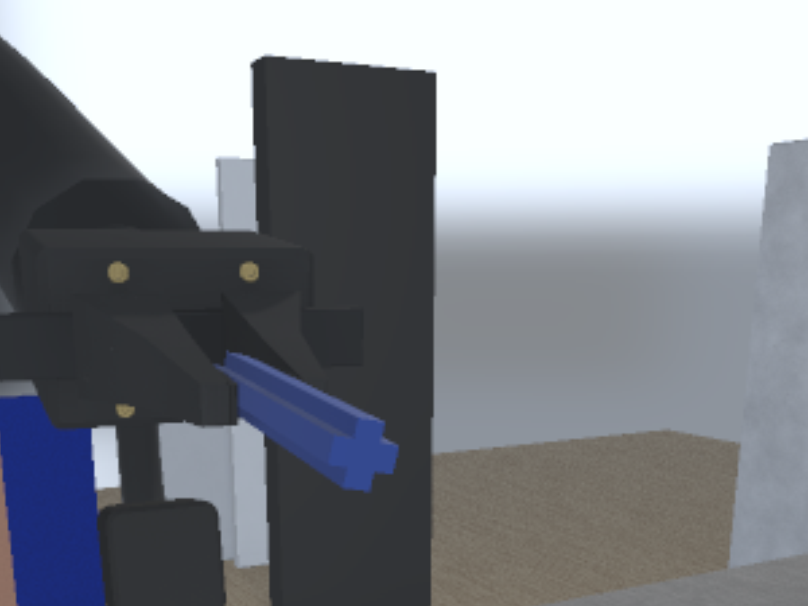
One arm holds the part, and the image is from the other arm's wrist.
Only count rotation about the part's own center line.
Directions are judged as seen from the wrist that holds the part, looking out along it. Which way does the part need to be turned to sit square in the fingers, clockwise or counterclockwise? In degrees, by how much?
Clockwise, 13°

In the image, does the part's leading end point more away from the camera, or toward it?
Toward

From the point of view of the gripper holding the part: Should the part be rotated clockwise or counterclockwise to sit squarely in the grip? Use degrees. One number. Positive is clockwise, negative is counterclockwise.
+13

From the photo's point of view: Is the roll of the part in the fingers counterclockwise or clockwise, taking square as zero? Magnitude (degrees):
Clockwise, 13°

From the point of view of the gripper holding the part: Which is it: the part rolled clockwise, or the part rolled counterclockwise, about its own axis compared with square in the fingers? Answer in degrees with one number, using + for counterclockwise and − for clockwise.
+13
